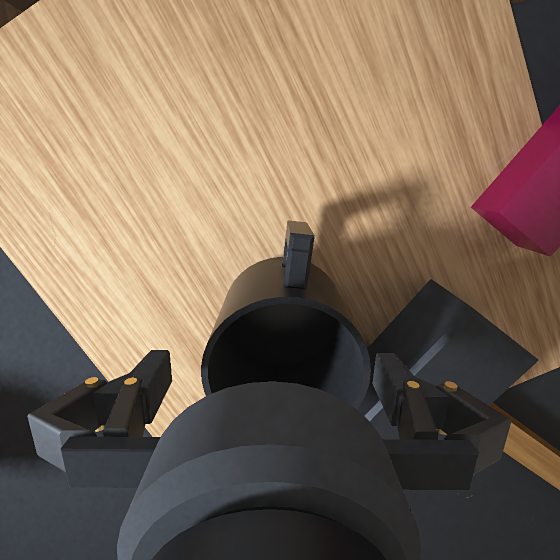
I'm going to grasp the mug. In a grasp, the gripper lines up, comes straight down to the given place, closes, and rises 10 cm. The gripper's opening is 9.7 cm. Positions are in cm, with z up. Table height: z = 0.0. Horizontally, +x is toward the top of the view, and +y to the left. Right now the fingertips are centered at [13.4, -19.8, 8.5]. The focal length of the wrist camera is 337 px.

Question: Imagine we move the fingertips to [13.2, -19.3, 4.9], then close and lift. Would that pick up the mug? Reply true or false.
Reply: false

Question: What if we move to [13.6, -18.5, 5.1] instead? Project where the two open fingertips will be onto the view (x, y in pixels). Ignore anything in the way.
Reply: [164, 330] and [334, 332]

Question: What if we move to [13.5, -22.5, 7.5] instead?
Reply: [230, 353] and [421, 355]
